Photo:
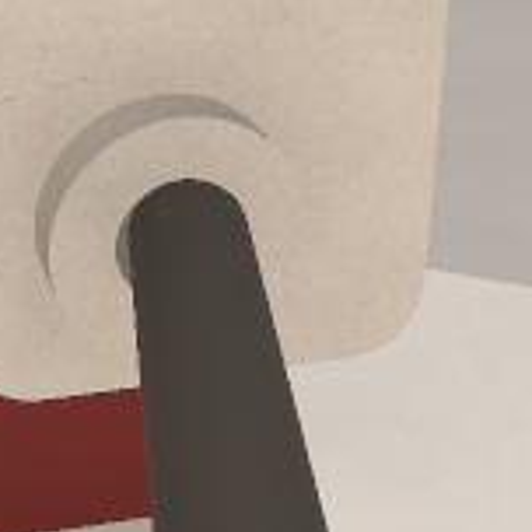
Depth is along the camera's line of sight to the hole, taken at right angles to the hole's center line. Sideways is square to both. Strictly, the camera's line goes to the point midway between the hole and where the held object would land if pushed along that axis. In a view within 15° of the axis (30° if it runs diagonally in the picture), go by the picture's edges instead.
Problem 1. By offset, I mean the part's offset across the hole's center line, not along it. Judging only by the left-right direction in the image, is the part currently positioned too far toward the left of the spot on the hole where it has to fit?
No
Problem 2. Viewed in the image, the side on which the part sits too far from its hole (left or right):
Right
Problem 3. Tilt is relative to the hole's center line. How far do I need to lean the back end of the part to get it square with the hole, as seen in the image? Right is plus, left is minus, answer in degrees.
12°
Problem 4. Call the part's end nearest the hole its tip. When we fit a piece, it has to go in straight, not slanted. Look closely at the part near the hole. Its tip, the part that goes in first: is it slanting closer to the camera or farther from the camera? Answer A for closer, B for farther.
B
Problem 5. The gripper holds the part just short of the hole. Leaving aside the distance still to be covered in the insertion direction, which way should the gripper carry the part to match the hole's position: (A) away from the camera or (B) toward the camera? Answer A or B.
A
